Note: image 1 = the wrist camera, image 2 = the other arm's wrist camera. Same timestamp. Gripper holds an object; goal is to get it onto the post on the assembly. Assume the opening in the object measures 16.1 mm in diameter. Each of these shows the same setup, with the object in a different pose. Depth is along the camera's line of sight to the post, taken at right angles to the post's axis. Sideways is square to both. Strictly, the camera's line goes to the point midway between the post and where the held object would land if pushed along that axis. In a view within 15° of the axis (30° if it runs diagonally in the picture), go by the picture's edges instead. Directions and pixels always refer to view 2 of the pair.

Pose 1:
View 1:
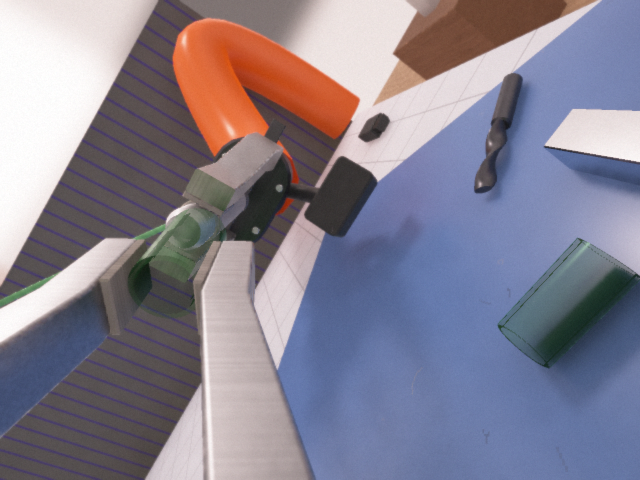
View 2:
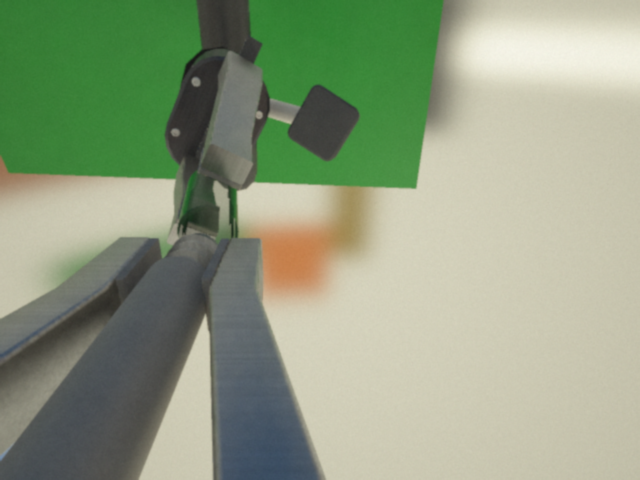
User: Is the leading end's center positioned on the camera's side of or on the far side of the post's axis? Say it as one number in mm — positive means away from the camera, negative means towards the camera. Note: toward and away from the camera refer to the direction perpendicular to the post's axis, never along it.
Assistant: -5.9
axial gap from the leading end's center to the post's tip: 2.0 mm

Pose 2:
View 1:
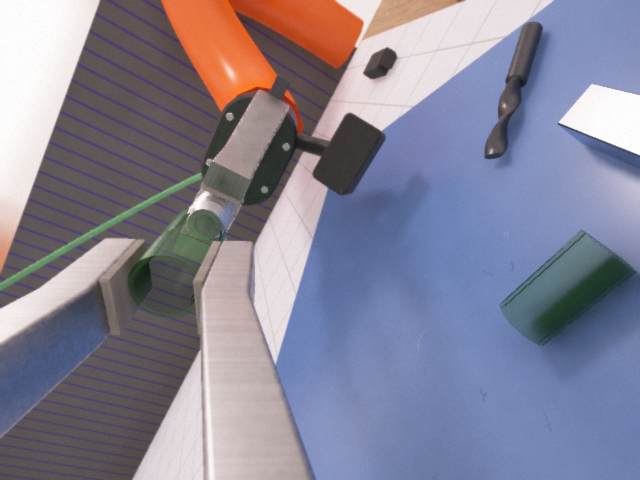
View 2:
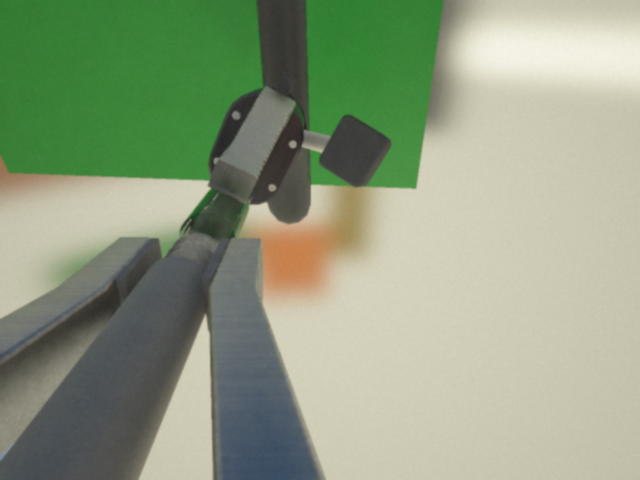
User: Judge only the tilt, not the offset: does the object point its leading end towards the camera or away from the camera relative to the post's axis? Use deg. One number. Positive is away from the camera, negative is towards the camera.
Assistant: 0
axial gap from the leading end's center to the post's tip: 8.8 mm

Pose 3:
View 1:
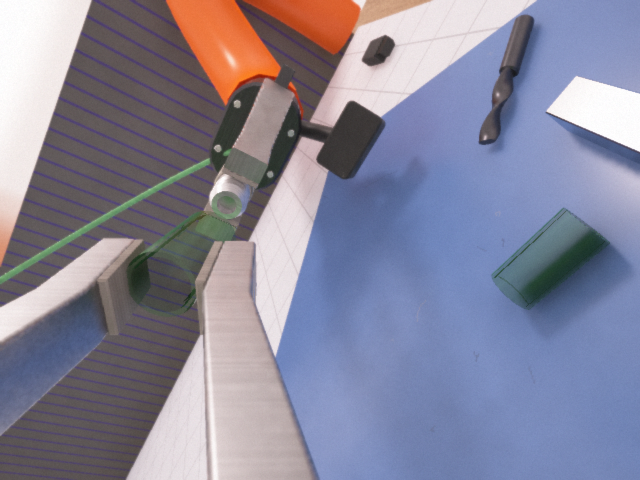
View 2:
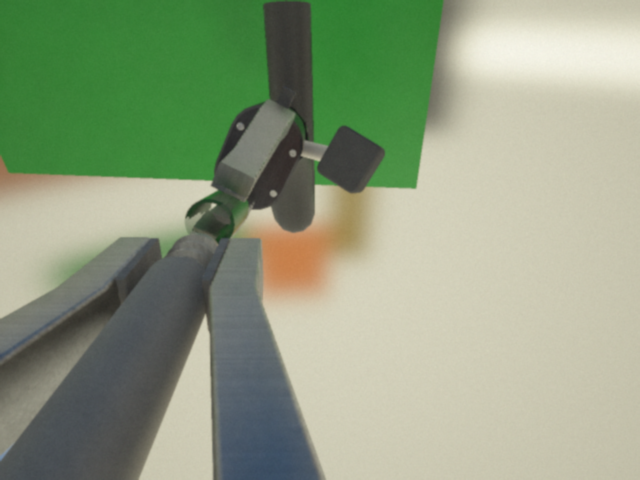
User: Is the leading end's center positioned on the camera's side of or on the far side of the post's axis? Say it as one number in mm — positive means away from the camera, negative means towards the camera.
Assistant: +2.5
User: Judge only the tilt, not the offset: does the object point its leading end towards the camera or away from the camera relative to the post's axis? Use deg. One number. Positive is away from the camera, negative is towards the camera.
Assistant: -8
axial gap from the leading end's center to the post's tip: 25.4 mm

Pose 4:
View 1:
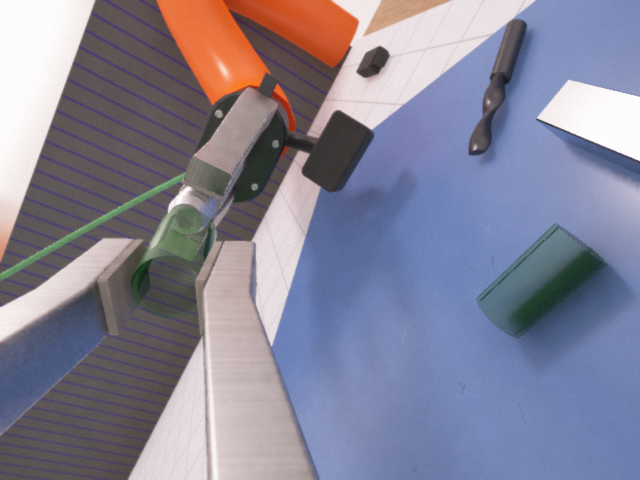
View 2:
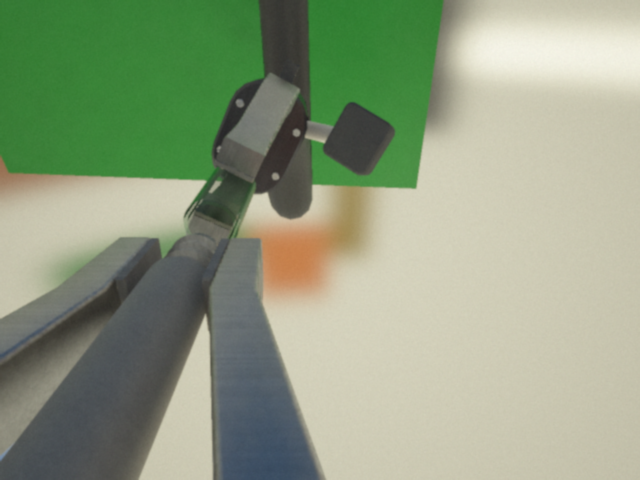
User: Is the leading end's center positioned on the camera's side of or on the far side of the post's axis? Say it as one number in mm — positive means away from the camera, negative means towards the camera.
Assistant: -3.8
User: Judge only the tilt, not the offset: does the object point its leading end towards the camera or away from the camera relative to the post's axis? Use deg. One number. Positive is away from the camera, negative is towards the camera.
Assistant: +7
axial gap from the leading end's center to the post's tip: 11.7 mm

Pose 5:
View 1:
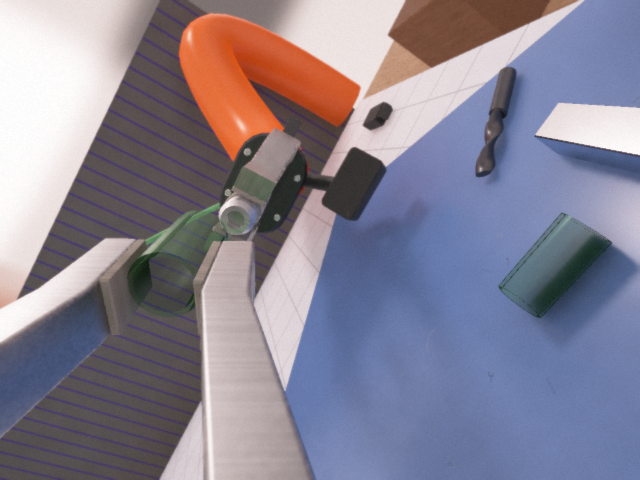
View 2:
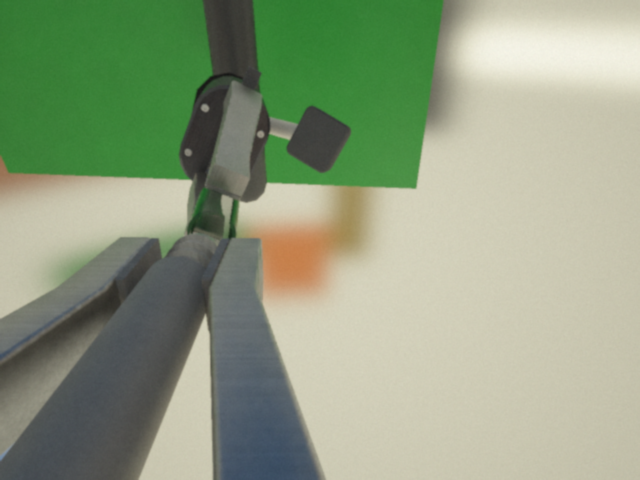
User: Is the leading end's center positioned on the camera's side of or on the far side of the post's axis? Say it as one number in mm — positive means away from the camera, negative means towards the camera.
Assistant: +7.3
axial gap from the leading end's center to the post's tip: 28.6 mm

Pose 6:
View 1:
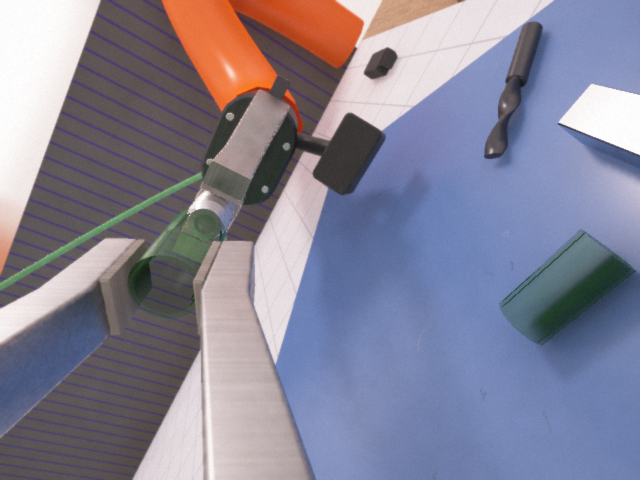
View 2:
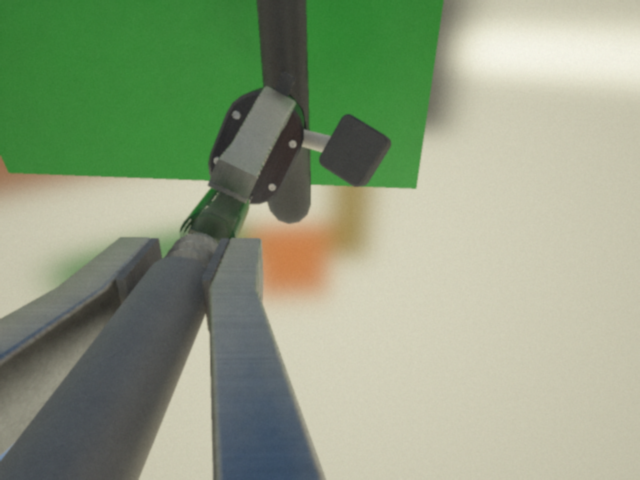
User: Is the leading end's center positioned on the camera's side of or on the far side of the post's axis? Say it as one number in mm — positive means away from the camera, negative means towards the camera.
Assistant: 0.0
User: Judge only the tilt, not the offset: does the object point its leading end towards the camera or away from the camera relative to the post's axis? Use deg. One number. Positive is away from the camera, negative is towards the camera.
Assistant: 0
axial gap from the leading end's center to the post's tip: 9.2 mm
